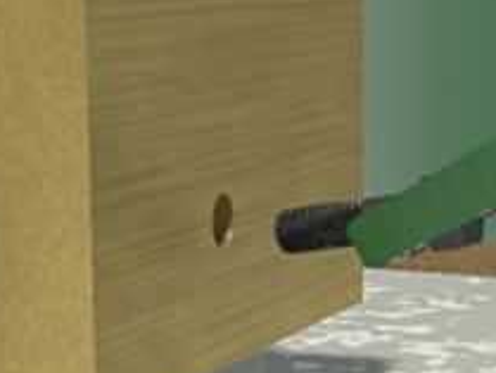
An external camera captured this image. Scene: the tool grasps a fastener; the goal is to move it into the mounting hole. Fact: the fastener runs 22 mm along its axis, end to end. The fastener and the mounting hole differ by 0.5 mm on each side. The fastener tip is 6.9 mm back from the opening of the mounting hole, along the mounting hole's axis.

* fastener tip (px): [285, 232]
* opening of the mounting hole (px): [223, 220]
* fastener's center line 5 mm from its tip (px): [325, 226]
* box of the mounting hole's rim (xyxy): [212, 193, 233, 248]
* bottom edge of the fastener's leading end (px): [287, 254]
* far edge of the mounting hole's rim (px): [233, 221]
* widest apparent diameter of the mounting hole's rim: 55 px
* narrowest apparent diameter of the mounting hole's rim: 21 px
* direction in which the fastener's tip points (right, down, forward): [-0.87, 0.08, 0.49]
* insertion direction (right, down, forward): [-0.95, -0.07, 0.31]
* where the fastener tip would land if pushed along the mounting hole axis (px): [225, 229]
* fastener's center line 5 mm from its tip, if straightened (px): [329, 234]
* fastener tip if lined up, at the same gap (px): [282, 223]

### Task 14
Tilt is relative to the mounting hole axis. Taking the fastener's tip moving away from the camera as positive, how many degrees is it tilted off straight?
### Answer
11°

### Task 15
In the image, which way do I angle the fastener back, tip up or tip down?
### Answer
Tip up

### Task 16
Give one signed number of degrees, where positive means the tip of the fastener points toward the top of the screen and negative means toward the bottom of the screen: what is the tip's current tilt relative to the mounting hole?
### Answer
-9

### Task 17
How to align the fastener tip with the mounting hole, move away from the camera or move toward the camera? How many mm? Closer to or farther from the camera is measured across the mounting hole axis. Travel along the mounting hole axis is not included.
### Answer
toward, 0.9 mm

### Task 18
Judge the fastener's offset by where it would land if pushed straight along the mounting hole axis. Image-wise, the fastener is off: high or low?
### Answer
Low

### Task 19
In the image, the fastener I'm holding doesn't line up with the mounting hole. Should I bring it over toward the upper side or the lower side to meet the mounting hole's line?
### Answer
upper
